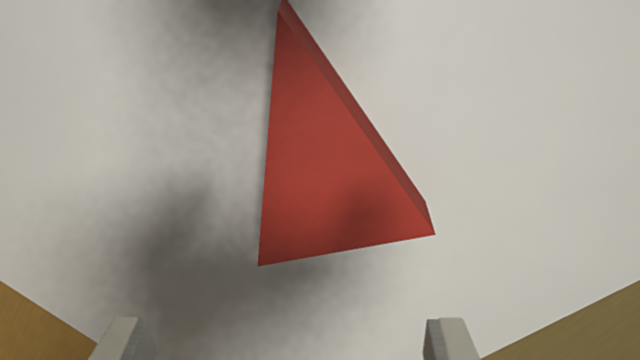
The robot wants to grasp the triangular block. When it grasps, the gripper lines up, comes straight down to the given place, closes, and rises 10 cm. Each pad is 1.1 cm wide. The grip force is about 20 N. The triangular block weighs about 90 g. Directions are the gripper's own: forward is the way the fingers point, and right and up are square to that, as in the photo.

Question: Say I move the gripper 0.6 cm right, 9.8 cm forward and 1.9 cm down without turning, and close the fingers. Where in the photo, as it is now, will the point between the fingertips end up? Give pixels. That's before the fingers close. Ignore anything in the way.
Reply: [322, 180]

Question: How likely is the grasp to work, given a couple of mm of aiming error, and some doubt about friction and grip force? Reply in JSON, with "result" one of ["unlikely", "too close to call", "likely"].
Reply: {"result": "unlikely"}

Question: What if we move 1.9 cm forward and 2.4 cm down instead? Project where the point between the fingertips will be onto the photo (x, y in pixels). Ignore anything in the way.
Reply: [297, 341]

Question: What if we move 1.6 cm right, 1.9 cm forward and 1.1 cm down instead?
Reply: [355, 309]

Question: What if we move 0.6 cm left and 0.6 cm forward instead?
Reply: [262, 313]

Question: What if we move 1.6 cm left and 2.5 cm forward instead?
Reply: [233, 261]

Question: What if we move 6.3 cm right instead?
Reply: [575, 336]

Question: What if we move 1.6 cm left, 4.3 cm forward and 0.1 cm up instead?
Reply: [244, 218]

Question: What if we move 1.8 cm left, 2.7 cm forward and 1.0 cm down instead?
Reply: [232, 283]
